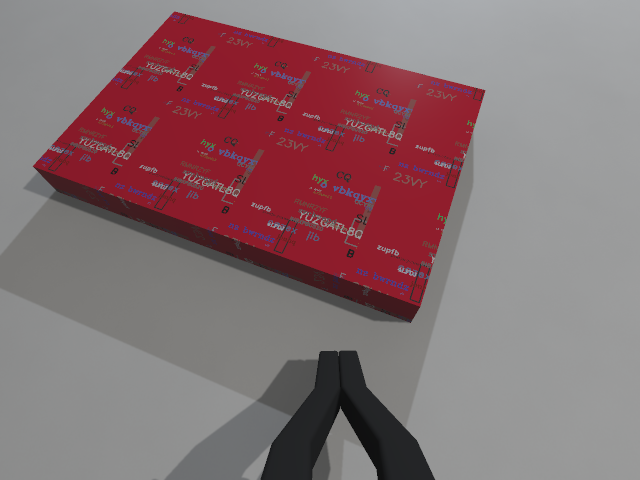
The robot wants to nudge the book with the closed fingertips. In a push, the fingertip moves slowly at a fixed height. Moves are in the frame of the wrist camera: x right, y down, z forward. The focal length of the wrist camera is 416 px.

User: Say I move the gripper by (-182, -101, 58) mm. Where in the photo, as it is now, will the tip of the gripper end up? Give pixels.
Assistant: (10, 151)

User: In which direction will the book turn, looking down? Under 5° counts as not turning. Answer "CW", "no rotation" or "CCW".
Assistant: no rotation
